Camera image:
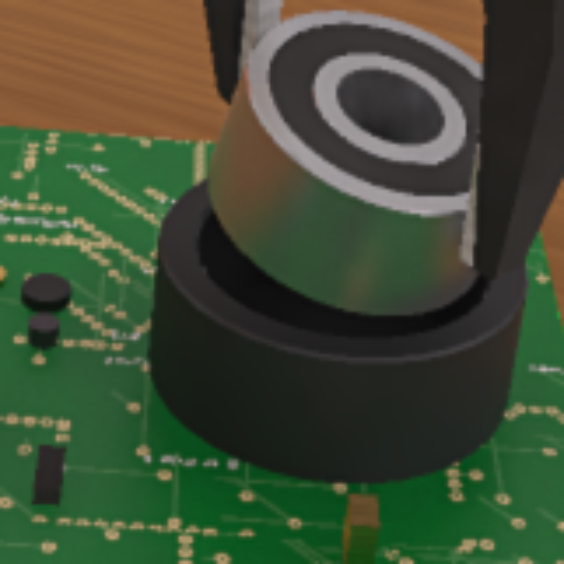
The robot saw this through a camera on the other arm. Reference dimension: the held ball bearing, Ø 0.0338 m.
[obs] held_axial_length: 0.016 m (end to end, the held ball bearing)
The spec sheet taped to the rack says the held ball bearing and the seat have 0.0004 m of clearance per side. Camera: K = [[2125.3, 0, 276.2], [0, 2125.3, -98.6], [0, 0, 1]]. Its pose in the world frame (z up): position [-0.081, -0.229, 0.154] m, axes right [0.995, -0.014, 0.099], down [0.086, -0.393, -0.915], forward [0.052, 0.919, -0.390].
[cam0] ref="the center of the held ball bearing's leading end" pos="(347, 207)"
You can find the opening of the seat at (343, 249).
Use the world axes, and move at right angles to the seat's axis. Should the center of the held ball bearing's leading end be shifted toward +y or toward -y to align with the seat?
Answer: +y

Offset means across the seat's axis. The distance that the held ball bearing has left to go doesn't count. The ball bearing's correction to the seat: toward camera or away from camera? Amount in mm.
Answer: Away from camera, 2 mm.

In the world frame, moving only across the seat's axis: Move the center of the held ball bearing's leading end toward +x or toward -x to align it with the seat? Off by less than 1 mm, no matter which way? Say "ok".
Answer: ok

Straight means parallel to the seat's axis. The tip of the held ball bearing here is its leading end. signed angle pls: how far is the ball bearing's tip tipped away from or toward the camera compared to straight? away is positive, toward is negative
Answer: +9°

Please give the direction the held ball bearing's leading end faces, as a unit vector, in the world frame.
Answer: [-0.19, 0.18, -0.96]

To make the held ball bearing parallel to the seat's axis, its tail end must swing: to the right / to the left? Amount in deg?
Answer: 12° left

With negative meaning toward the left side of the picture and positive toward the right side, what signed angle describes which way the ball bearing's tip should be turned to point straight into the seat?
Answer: +12°

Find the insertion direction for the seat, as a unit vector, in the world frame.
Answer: [0.00, 0.00, -1.00]

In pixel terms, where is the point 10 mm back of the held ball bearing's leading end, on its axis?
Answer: (374, 143)

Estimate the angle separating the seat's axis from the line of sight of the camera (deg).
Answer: 58

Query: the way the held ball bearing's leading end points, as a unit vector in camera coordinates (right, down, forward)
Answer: [-0.29, 0.79, 0.53]

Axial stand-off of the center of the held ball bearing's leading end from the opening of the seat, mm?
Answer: 7 mm

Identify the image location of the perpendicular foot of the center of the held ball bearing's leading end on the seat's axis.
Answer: (350, 197)

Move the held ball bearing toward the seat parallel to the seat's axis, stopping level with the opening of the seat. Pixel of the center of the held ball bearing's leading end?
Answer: (340, 259)
